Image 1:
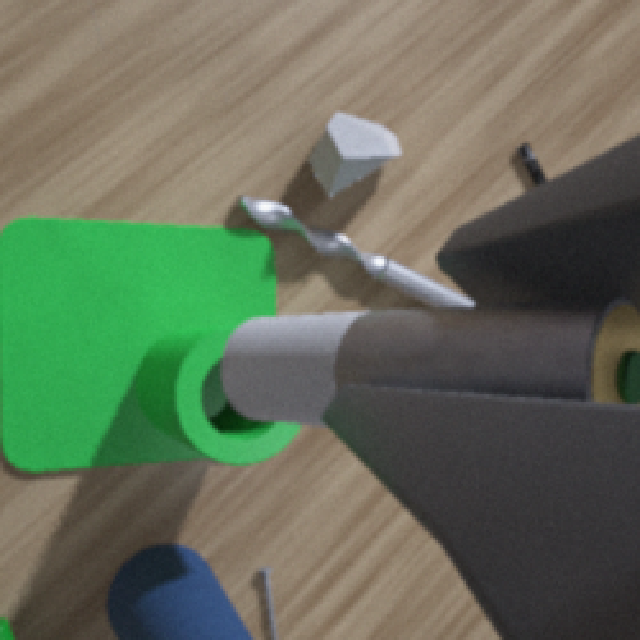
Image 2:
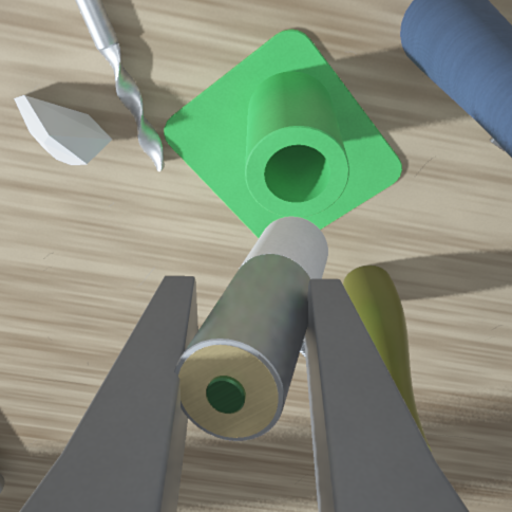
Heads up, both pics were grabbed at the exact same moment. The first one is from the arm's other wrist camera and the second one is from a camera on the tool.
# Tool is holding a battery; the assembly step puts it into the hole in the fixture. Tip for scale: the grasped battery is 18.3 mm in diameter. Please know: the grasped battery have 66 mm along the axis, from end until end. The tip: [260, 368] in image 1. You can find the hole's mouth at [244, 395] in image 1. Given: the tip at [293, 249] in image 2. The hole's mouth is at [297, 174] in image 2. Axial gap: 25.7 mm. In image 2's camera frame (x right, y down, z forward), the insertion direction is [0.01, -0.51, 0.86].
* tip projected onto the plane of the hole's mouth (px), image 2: [289, 198]
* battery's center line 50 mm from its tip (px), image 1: [508, 374]

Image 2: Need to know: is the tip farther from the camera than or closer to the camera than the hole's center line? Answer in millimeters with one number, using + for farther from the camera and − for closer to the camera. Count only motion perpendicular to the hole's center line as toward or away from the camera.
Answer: 8.0

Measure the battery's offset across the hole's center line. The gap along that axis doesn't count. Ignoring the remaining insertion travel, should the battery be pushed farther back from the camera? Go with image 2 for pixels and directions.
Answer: No.

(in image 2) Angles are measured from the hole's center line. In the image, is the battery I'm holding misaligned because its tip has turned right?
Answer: Yes

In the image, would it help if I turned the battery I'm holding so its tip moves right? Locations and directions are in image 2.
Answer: No
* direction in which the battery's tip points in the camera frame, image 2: [0.22, -0.26, 0.94]
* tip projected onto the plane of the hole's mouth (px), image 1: [220, 365]

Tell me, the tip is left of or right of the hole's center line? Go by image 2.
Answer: left

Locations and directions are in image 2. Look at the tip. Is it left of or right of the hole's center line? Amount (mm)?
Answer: left, 2.9 mm
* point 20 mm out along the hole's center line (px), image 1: [277, 402]
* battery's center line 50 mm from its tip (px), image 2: [249, 344]

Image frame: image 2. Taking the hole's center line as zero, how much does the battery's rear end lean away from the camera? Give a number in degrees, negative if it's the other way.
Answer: -17

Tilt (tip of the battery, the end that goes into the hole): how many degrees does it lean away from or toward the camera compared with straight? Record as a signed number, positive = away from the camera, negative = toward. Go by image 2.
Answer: 17°
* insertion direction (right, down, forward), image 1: [-0.39, -0.02, 0.92]
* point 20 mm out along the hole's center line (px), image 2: [301, 211]

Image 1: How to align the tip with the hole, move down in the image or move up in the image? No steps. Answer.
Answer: down
